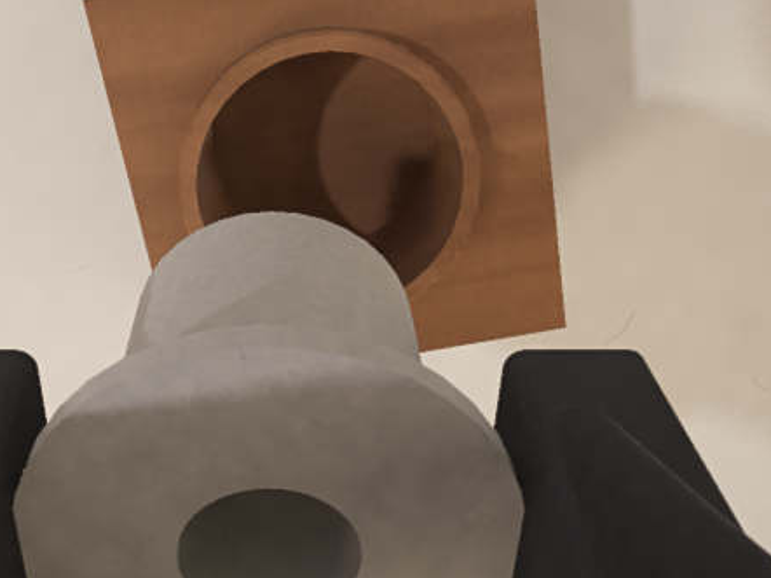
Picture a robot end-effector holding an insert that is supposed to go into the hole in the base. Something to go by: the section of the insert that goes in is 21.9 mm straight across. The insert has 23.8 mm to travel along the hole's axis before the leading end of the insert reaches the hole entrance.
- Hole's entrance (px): (329, 187)
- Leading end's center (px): (273, 335)
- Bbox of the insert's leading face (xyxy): [136, 212, 411, 441]
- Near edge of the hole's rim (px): (321, 51)
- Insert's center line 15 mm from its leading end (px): (271, 465)
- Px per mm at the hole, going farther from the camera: 9.5
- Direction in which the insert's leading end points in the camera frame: [0.00, -0.50, 0.87]
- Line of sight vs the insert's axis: 34°
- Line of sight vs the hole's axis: 15°
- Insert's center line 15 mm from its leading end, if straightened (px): (271, 432)
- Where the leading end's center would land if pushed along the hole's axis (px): (276, 241)
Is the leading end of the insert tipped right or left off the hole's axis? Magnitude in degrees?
1° right
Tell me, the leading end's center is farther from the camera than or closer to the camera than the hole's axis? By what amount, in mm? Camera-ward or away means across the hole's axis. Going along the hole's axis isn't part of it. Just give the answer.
5.3 mm farther
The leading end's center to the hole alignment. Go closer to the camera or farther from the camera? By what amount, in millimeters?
5.3 mm closer
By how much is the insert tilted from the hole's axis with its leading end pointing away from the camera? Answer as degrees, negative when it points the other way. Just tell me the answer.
-10
